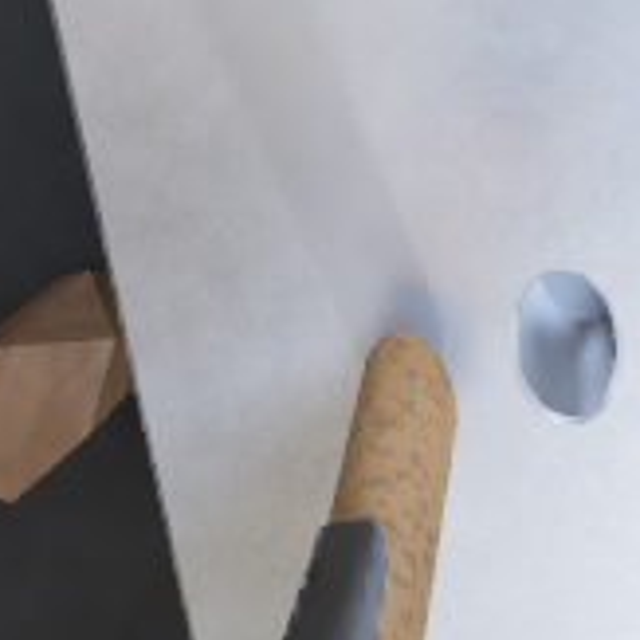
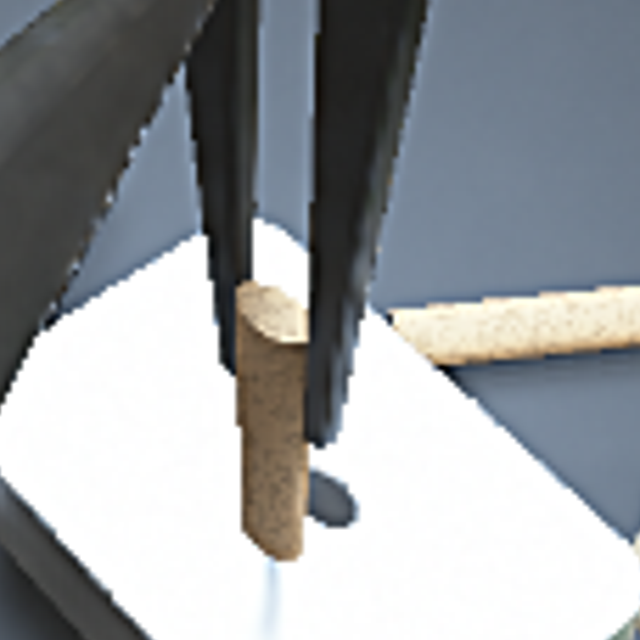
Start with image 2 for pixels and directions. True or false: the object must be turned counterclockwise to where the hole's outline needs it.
False

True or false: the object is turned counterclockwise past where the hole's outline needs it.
True

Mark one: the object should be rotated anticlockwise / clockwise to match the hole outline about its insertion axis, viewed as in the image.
clockwise

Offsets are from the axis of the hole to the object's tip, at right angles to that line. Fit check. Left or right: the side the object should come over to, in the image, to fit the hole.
Right

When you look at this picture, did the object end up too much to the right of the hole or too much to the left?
left

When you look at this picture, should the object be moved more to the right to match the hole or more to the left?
right

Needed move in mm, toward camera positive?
-9 mm

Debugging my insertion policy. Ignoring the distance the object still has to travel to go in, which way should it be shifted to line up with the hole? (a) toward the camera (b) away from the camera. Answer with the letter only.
b

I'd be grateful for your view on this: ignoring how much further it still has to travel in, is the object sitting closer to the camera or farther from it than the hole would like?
closer

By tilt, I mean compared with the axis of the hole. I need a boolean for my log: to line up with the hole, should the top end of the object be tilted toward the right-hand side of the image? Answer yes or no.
no

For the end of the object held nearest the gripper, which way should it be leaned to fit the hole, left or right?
left

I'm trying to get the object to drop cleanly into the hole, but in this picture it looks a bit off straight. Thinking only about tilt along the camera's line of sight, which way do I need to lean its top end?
Toward the camera

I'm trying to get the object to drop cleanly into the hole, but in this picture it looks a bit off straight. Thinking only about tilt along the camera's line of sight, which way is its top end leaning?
Away from the camera
